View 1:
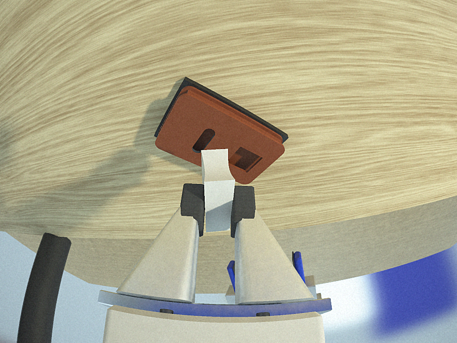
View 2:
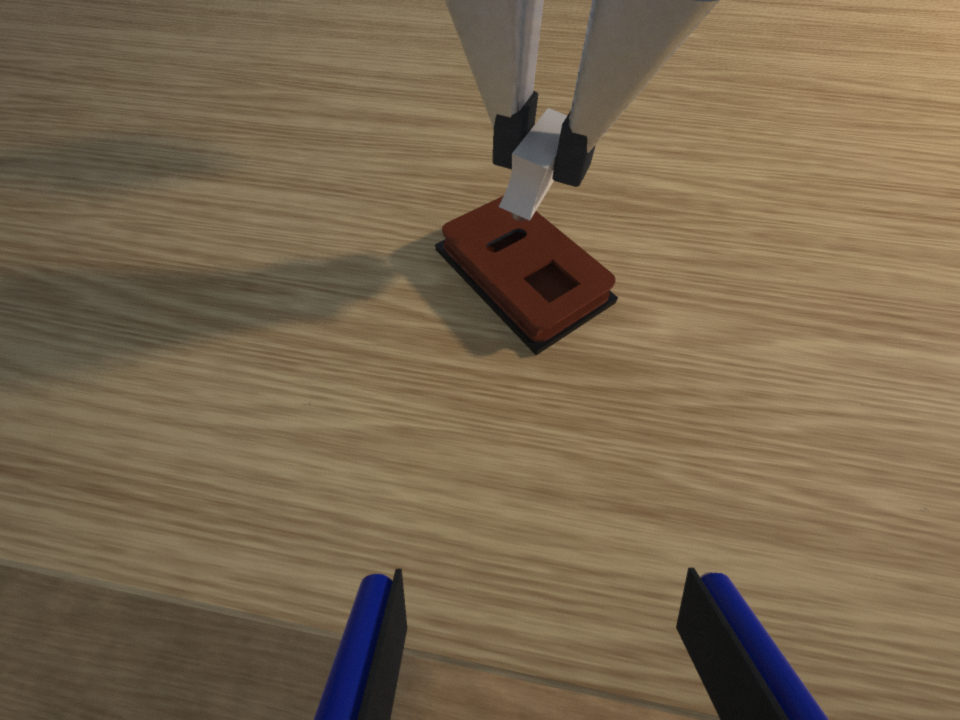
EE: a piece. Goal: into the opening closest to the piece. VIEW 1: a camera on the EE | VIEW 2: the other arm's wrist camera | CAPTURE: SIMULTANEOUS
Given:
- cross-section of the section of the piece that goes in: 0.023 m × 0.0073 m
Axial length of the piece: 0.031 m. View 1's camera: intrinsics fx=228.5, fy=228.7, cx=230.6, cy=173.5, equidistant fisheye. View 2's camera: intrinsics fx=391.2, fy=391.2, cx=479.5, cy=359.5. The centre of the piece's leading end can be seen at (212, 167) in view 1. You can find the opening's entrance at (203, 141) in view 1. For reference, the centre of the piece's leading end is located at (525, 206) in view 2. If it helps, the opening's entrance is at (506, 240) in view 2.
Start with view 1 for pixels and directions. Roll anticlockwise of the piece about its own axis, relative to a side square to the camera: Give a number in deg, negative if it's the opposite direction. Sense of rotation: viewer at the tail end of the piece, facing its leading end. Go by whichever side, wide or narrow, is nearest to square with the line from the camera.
-6
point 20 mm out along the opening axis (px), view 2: (509, 205)
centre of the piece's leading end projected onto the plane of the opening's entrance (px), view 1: (214, 142)
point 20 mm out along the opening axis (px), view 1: (200, 163)
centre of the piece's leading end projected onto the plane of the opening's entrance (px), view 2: (520, 245)
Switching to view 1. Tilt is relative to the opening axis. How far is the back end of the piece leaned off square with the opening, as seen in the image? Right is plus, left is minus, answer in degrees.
8°
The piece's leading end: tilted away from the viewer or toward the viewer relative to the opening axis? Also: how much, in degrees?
5 degrees away
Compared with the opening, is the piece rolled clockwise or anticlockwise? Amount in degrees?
30 degrees anticlockwise
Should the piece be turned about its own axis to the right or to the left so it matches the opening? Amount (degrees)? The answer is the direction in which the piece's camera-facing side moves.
30 degrees right
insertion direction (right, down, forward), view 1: [0.00, -0.75, 0.66]
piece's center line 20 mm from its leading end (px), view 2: (538, 163)
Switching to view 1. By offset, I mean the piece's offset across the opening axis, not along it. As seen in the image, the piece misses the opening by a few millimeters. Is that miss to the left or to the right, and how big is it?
To the right, 7.3 mm
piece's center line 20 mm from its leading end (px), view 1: (216, 192)
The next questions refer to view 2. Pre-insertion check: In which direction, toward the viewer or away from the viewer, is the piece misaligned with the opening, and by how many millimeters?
Toward the viewer, 2.7 mm
